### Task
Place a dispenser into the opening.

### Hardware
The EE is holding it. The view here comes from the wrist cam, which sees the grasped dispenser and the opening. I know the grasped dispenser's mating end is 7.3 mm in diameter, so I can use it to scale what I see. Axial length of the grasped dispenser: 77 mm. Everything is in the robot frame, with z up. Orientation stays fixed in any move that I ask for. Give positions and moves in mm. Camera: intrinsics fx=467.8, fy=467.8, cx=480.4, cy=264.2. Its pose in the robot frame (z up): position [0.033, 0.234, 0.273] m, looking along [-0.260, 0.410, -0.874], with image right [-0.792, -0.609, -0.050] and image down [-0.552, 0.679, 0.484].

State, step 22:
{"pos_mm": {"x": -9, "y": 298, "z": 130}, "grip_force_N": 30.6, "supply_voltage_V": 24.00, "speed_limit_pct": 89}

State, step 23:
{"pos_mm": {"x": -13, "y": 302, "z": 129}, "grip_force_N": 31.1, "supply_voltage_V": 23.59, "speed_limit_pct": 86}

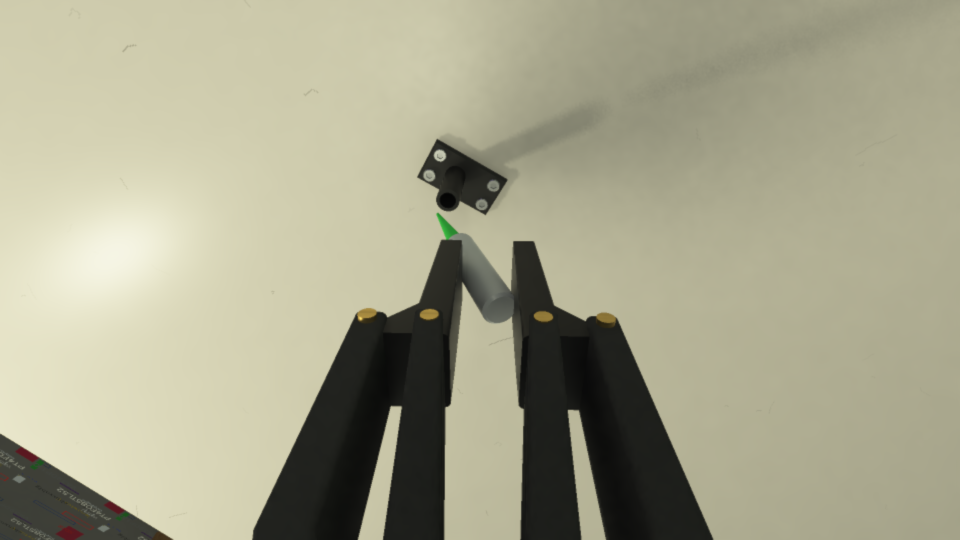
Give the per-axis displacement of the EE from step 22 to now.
{"x": -4, "y": 4, "z": -1}
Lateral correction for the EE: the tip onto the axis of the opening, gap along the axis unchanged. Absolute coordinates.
{"x": -15, "y": 299, "z": 129}
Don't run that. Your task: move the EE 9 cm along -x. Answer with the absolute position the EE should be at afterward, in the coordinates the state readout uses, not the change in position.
{"x": -103, "y": 302, "z": 129}
